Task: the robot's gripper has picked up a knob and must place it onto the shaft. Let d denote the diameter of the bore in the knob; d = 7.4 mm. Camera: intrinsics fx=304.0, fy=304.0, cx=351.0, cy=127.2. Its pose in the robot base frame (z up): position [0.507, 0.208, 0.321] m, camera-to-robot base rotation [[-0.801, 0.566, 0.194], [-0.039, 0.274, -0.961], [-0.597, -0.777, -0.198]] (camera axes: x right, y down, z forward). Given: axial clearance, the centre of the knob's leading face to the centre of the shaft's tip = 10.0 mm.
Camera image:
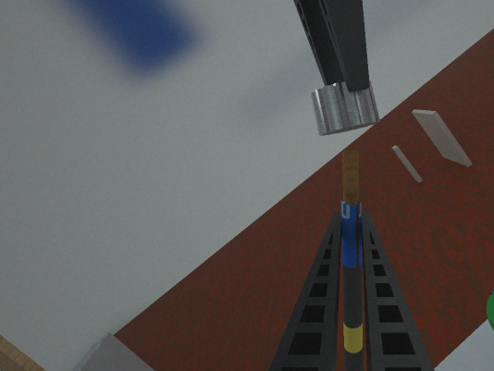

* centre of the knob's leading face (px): [349, 128]
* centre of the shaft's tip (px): [350, 151]
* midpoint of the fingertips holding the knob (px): [349, 98]
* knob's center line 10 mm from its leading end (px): [344, 106]
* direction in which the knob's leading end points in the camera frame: [0.22, 0.97, -0.07]
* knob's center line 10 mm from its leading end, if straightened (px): [349, 105]
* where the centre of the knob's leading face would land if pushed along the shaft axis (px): [350, 151]

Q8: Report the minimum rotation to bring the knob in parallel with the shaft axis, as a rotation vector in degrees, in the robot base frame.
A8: [-9, -12, -8]

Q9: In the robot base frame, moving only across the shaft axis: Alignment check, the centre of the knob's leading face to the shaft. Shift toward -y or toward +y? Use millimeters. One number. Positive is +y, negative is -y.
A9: 0

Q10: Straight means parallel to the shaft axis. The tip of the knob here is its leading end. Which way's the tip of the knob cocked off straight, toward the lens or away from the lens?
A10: Toward

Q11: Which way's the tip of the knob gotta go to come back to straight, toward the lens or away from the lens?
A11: Away

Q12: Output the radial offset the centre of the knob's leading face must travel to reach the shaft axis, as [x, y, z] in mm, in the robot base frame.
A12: [0.0, 0.1, 0.0]
